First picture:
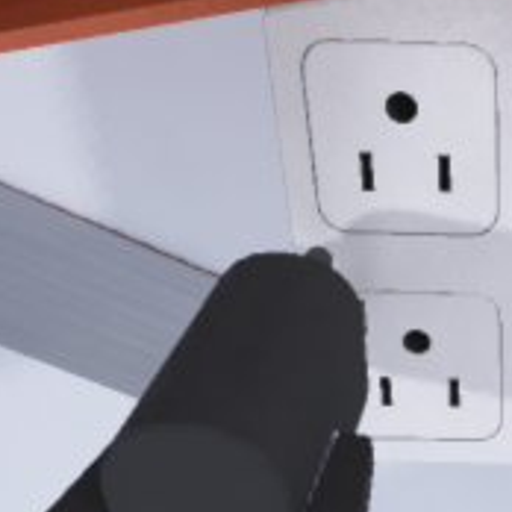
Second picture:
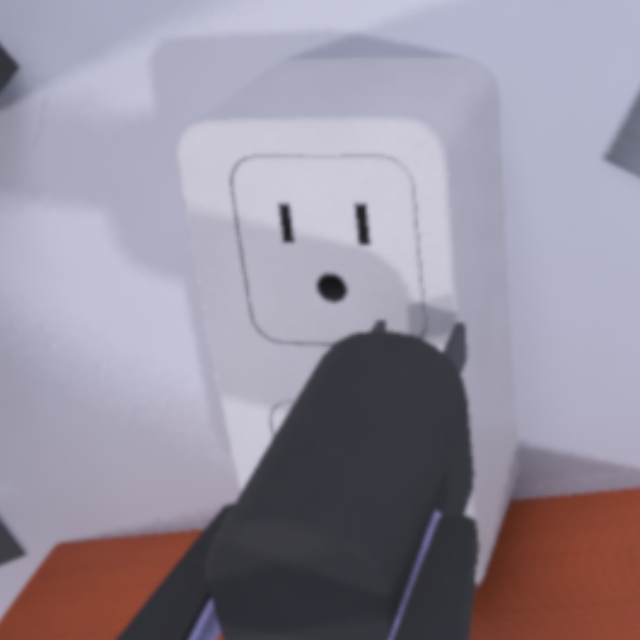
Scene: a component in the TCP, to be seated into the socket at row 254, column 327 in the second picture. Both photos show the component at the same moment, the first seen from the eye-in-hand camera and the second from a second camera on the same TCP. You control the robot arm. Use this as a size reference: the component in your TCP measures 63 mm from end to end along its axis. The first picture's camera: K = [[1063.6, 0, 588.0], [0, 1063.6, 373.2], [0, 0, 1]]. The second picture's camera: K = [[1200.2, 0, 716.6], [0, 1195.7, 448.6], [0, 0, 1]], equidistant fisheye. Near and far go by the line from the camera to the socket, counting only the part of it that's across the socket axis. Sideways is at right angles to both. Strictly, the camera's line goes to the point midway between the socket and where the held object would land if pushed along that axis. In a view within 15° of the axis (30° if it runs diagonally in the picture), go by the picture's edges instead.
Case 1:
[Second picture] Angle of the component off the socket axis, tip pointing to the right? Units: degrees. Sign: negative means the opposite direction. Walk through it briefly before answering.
Tip at [425, 366]
50 mm back along its center line: [335, 566]
If it were straight, that would be at [322, 564]
The difference has a component of 11.4 px to the right
At about 7.97 px/mm, that's 11.4 / 7.97 = 1.4 mm
Its back end leans asin(1.4 / 50) = 2° that way, so its tip points to the left
Final answer: -2
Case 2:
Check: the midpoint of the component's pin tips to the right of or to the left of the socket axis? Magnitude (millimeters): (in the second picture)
Right, 22.8 mm
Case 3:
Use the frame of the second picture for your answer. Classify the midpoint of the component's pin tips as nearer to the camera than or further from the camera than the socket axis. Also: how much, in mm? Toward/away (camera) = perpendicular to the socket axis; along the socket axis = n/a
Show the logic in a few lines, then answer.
The second picture: tip at [425, 366], socket at [327, 254]
The first picture: tip at [323, 287], socket at [418, 369]
Let g be the gap along the axis, d the offset away from the second picture's camera, and s the offset to the right in the second picture
s ≈ 22.8 mm
In the second picture it looks 3.9 mm out along the axis: 0.53 g + 0.84 d - 0.1 s = 3.9
In the first picture it looks -10.1 mm out along the axis: 0.56 g - 0.77 d - 0.31 s = -10.1
Solving: g = 2.5 mm, d = 5.8 mm
Final answer: Further, 5.8 mm
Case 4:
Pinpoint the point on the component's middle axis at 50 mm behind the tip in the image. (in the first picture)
[234, 469]
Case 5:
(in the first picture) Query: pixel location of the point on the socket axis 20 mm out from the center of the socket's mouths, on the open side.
[403, 434]
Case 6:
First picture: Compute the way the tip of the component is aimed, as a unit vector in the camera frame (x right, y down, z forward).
[0.03, -0.55, 0.83]
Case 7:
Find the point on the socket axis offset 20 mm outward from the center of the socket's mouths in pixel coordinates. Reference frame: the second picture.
[280, 312]
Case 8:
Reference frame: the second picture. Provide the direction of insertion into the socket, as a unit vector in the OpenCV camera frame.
[0.06, -0.55, 0.83]
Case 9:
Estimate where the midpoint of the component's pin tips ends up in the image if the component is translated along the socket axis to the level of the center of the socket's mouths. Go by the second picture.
[429, 359]
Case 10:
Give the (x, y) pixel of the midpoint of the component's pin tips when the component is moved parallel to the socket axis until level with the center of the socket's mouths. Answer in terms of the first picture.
[325, 280]
